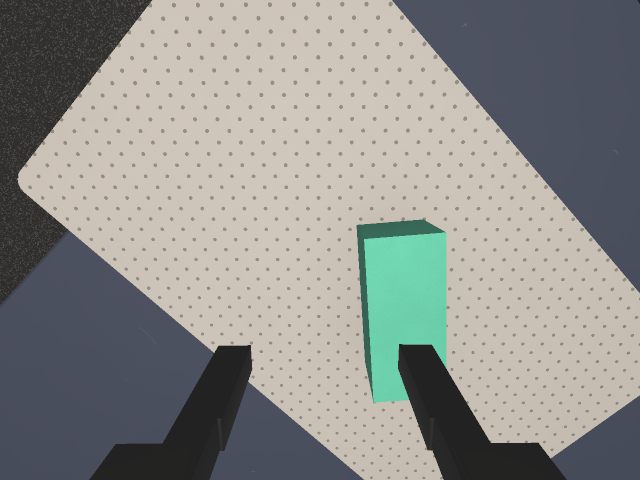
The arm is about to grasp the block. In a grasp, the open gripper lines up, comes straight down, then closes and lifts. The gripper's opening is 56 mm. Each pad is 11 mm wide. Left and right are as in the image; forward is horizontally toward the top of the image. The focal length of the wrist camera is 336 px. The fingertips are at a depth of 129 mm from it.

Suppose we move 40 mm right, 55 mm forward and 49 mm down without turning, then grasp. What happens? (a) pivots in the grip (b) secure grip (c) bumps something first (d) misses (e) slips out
d
